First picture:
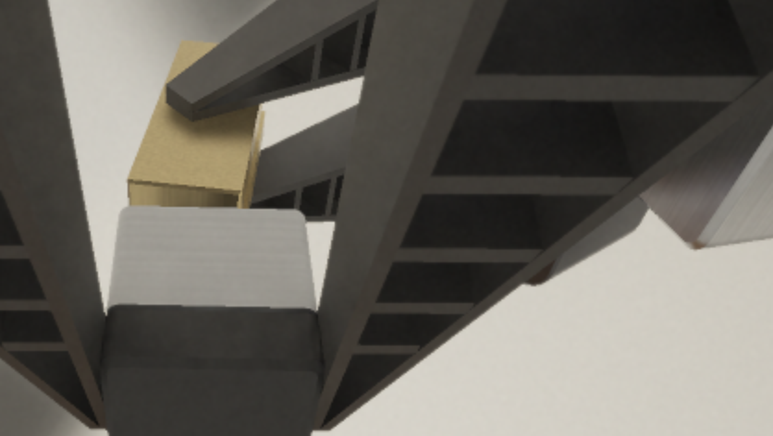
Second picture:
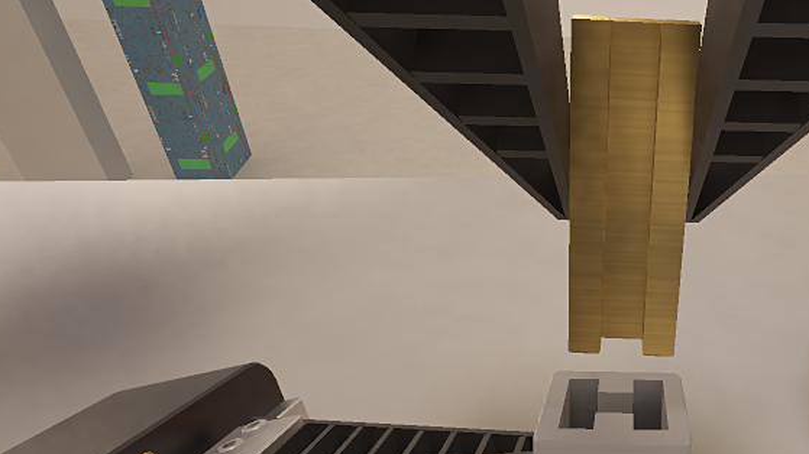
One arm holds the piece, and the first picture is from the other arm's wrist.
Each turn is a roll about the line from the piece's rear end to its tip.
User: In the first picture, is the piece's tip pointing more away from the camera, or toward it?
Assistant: Toward
